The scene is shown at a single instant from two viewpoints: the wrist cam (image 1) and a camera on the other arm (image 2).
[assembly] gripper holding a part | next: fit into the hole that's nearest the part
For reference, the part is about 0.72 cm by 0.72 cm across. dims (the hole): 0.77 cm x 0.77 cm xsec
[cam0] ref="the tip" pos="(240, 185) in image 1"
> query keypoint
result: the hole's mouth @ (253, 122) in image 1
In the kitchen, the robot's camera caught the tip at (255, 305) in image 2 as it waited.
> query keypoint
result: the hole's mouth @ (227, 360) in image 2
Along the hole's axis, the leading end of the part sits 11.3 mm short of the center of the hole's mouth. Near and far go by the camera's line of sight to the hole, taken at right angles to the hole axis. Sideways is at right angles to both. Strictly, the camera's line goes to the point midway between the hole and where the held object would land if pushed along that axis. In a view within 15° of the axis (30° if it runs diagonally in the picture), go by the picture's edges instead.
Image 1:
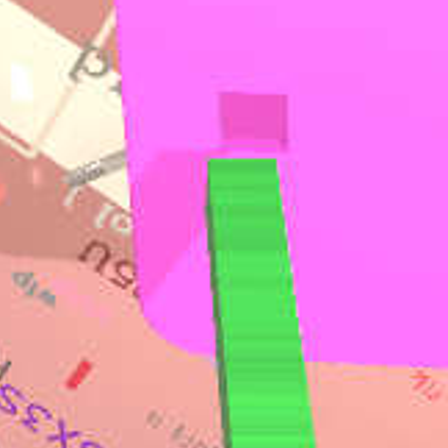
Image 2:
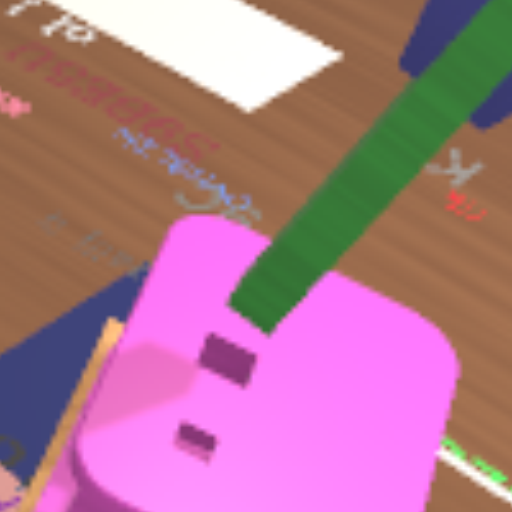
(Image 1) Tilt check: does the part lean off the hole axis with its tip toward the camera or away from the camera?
Toward
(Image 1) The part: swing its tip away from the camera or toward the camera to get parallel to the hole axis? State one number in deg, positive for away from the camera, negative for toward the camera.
4
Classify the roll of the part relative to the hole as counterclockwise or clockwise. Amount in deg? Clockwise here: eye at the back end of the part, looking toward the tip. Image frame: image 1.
Clockwise, 5°
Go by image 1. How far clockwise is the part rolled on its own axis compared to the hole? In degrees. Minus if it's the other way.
5
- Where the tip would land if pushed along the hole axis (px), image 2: (223, 362)
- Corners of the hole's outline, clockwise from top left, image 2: (209, 331), (258, 355), (246, 389), (195, 364)
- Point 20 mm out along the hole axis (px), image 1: (235, 228)
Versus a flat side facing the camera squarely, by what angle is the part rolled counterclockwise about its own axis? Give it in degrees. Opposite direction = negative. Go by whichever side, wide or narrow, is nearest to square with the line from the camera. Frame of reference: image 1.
-8
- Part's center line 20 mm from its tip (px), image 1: (254, 318)
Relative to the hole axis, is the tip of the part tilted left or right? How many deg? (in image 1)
Left, 10°
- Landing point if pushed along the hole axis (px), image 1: (250, 128)
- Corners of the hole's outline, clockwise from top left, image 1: (217, 91), (288, 93), (288, 153), (219, 151)
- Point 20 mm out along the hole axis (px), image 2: (284, 256)
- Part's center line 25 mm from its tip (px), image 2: (354, 194)
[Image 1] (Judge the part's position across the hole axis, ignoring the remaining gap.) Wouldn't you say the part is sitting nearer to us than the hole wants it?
No
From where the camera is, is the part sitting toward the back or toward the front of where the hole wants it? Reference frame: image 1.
back
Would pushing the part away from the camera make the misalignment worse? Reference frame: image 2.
No
